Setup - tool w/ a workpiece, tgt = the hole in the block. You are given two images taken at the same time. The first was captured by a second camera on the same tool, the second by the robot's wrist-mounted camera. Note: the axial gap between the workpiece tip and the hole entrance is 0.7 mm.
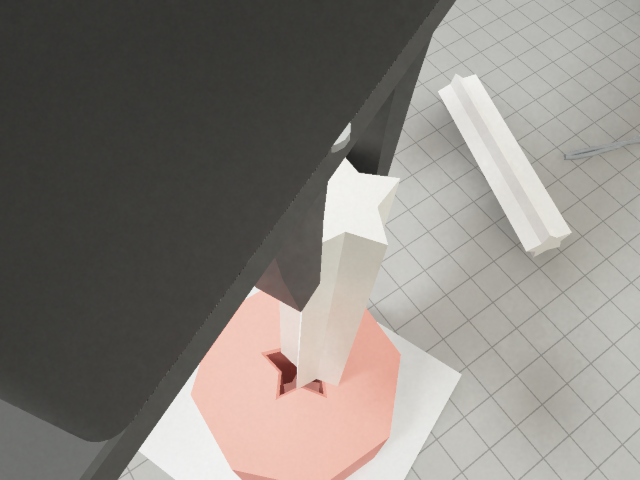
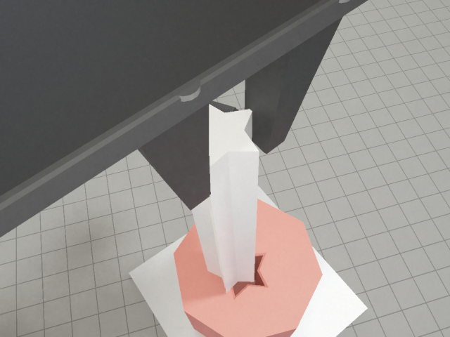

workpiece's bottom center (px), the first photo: (314, 359)
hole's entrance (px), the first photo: (300, 364)
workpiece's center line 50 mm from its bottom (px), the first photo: (322, 311)
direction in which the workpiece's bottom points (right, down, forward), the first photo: [-0.06, 0.46, 0.89]
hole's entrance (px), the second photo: (242, 269)
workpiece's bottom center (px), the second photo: (232, 268)
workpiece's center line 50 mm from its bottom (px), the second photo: (228, 227)
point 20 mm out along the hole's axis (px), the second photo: (243, 257)
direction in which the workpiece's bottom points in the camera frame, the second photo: [0.04, 0.54, 0.84]
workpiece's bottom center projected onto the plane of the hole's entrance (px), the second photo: (232, 269)
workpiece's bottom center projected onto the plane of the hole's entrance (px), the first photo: (314, 360)

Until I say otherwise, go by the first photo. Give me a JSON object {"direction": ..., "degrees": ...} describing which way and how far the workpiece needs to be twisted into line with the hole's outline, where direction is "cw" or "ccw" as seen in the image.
{"direction": "cw", "degrees": 3}

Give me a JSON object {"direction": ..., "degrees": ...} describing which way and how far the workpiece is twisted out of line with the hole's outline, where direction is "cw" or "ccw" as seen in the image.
{"direction": "ccw", "degrees": 3}

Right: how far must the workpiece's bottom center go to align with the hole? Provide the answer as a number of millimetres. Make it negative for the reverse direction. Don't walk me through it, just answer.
-4.9

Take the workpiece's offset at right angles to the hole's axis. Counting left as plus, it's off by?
-4.9 mm

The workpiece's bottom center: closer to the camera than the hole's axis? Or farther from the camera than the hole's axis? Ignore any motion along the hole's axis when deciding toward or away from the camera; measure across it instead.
farther

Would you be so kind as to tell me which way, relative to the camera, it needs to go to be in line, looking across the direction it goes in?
Toward the camera

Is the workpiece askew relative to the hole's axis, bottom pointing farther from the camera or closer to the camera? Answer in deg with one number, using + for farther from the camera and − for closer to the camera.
1

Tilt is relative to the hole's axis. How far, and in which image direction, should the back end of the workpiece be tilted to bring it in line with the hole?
2° to the left

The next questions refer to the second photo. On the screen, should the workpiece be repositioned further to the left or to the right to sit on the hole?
It should be repositioned further to the right.

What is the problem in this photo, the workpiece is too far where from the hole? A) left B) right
A

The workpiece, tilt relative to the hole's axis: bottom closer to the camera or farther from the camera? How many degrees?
closer, 2 degrees

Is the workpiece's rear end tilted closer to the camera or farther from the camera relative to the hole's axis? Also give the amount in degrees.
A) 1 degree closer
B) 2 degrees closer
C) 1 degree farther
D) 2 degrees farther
D
